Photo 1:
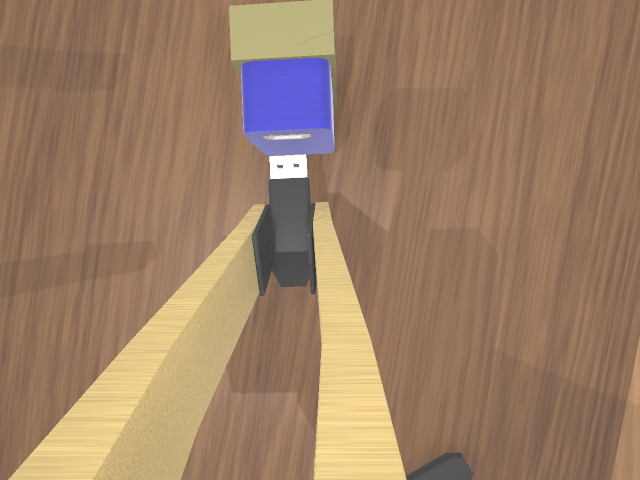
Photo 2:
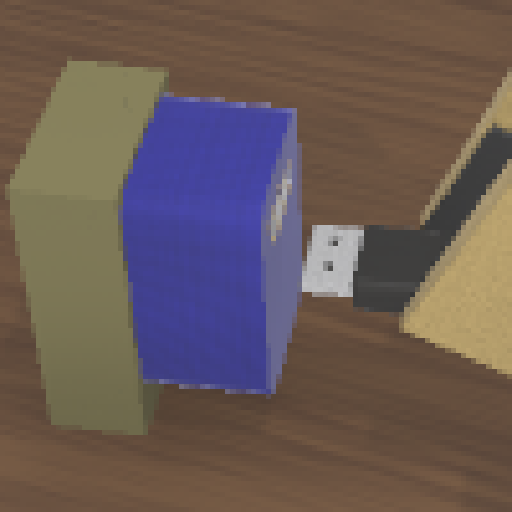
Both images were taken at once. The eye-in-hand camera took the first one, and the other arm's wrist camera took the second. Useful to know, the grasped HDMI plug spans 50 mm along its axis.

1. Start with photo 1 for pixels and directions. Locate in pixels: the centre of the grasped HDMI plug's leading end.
[288, 155]
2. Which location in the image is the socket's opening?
[287, 137]
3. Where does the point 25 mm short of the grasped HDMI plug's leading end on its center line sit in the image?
[291, 220]
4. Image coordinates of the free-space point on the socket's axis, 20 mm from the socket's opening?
[289, 193]
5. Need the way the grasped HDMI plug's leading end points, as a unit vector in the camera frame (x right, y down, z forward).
[-0.04, -1.00, -0.03]
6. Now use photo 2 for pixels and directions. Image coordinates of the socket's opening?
[280, 205]
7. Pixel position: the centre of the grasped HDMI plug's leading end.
[307, 261]
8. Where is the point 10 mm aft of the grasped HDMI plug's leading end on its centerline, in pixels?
[364, 267]
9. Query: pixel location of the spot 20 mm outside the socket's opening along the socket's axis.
[396, 218]
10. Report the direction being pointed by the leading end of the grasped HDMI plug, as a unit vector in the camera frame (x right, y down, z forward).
[-0.99, -0.10, 0.06]
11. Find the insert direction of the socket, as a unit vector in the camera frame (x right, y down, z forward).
[-0.99, -0.10, 0.07]
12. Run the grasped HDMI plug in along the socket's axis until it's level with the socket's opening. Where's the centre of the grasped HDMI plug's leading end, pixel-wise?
[280, 258]
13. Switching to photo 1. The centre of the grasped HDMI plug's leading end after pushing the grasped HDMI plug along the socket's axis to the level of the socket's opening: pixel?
[288, 143]
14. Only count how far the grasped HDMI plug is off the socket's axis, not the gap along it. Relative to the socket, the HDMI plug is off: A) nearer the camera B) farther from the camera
B
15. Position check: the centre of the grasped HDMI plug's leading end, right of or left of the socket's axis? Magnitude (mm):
0.0 mm
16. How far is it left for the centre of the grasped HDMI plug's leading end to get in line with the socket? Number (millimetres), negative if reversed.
0.0
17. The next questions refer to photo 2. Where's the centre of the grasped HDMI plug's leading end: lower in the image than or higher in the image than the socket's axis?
Lower
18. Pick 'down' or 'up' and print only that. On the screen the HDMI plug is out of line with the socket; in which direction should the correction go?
up
